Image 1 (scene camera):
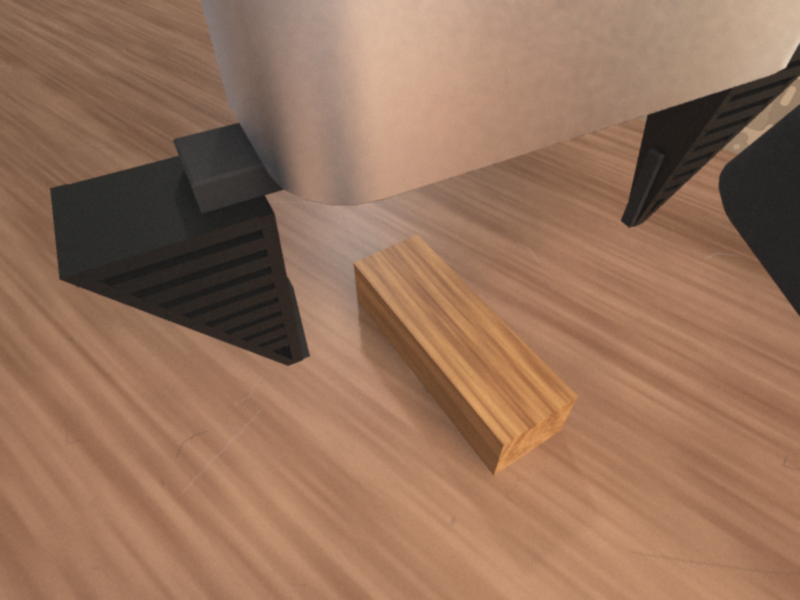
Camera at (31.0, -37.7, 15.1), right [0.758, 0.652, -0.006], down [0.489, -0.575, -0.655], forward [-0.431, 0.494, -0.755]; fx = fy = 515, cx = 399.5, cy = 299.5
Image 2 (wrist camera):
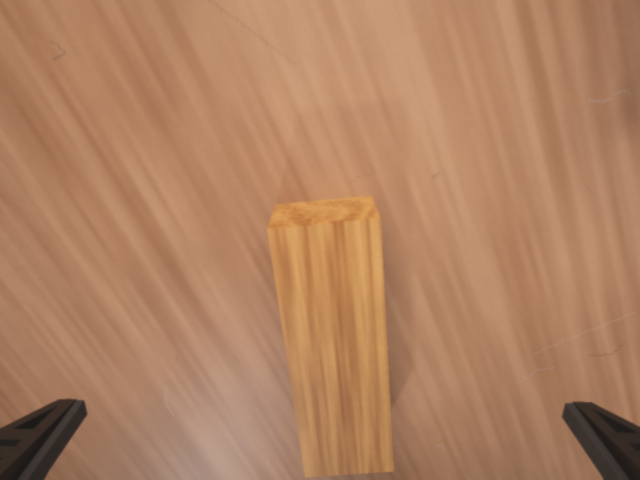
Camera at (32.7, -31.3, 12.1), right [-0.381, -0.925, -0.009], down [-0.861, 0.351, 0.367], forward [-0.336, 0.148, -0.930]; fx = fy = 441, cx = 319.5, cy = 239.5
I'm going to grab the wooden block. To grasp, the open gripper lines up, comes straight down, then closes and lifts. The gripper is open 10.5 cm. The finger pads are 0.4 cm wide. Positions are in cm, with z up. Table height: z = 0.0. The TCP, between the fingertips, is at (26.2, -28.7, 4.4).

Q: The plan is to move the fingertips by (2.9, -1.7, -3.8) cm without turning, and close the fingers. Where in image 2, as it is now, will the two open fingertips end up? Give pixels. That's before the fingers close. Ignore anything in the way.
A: (148, 210) and (533, 211)

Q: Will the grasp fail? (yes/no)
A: no
